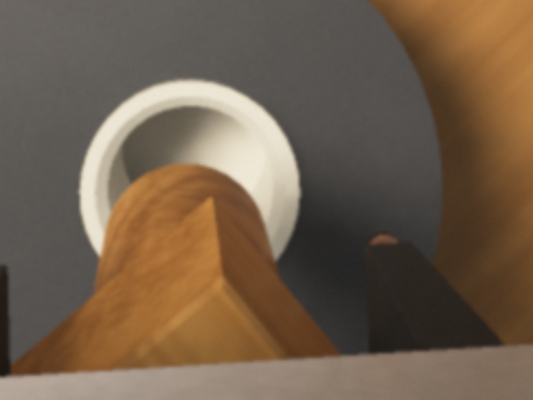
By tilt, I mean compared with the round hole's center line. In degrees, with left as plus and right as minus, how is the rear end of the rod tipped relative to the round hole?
-2.6°
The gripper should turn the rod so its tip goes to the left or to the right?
So the tip goes to the right.
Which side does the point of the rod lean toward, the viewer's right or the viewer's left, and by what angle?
The viewer's left, 2.6°
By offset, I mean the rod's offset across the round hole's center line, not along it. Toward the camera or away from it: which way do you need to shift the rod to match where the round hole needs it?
Away
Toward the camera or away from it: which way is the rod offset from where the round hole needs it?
Toward
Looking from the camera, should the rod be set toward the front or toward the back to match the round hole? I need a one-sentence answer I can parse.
It should be set toward the back.
